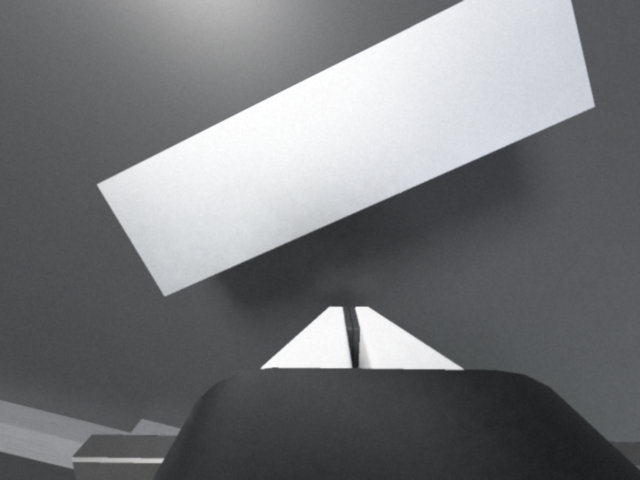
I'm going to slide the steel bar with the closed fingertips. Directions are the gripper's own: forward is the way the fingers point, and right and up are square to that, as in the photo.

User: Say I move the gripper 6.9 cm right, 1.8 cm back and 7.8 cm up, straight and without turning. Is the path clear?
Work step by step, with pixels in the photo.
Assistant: Path of the gripper's tip: [348, 327] to [615, 103]
Height above the table: 0.7 cm to 2.4 cm
After 7.8 cm, a finger hits the steel bar at [514, 140].
Answer: No.

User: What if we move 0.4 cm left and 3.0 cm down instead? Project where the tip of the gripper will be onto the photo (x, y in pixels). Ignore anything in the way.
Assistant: [337, 391]
